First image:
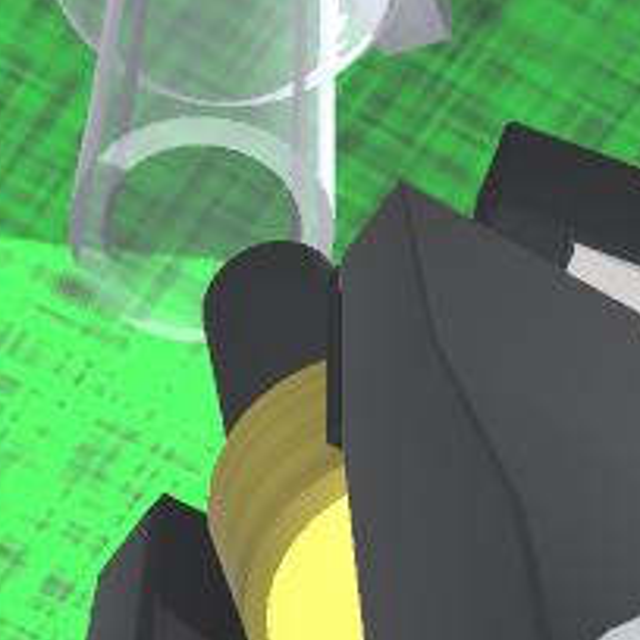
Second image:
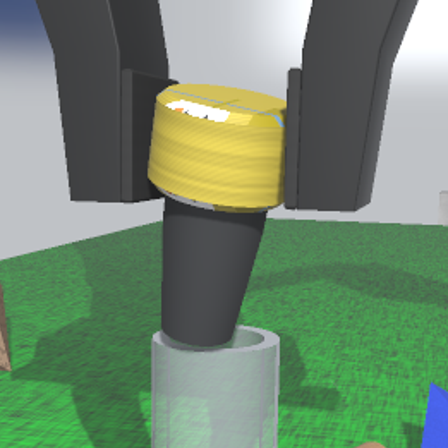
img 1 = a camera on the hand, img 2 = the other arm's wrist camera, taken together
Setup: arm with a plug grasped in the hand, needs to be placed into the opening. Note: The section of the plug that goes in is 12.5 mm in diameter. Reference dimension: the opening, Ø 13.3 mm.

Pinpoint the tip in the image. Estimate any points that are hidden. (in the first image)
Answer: (272, 304)
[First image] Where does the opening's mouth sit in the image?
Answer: (201, 231)
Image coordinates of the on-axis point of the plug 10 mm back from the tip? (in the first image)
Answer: (310, 388)
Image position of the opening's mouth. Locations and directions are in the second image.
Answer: (216, 337)
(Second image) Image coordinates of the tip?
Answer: (197, 329)
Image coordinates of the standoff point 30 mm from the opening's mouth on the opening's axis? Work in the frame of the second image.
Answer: (220, 115)
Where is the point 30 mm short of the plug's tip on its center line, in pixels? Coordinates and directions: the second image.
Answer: (232, 100)
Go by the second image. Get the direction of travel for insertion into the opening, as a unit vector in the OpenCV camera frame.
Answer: [-0.02, 0.99, 0.16]
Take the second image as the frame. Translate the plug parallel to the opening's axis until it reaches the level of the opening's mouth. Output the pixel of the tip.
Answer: (196, 346)
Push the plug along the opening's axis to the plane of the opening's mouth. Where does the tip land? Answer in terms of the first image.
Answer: (273, 283)
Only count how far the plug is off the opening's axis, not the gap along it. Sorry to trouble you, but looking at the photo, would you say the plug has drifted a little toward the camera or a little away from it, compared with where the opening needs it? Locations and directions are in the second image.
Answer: toward
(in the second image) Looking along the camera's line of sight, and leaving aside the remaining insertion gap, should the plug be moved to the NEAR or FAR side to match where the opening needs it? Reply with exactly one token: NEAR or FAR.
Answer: FAR
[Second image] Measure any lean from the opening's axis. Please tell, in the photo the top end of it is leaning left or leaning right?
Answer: right
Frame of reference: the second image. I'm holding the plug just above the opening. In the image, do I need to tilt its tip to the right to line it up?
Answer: Yes
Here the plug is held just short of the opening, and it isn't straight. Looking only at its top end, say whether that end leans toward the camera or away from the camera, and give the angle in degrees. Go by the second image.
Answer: Toward the camera, 14°
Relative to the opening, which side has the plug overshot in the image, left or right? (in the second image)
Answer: Left
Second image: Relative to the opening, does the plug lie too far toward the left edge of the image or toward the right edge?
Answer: It lies too far toward the left edge.
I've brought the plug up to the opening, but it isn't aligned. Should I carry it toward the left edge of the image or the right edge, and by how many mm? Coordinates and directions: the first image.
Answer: The left edge, 5 mm
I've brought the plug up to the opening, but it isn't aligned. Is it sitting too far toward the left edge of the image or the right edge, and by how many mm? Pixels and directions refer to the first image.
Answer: The right edge, 5 mm
